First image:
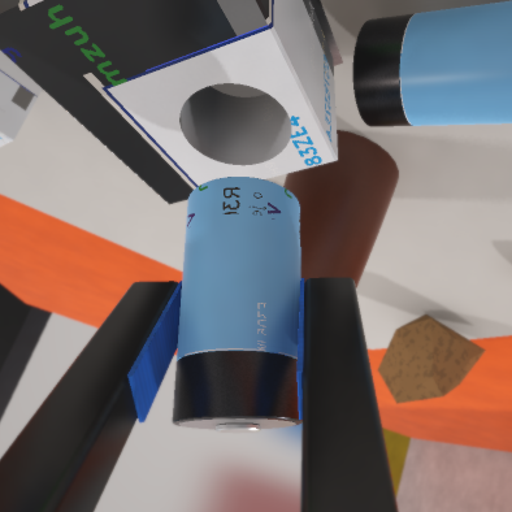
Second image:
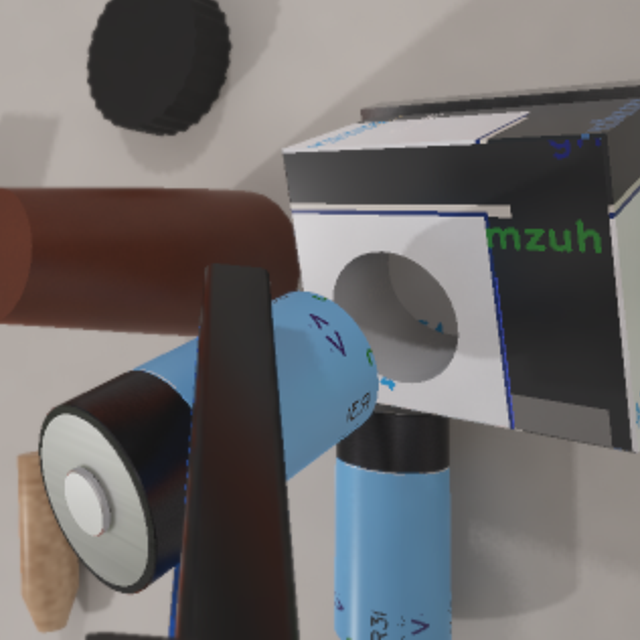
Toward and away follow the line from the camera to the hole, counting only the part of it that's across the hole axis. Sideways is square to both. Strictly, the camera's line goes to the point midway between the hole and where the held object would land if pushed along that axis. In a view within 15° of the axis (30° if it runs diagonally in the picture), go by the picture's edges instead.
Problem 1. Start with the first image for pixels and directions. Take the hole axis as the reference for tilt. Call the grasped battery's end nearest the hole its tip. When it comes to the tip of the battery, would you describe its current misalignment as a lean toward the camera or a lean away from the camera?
Toward
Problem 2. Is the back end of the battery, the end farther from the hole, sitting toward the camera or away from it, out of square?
Away from it
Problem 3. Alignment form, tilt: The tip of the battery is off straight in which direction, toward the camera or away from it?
The tip is off straight by 5° toward the camera.
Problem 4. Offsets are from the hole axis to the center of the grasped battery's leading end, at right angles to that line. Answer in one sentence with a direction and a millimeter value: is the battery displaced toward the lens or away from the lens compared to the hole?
It is displaced 3.5 mm away from the lens.
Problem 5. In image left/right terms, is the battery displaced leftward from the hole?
No
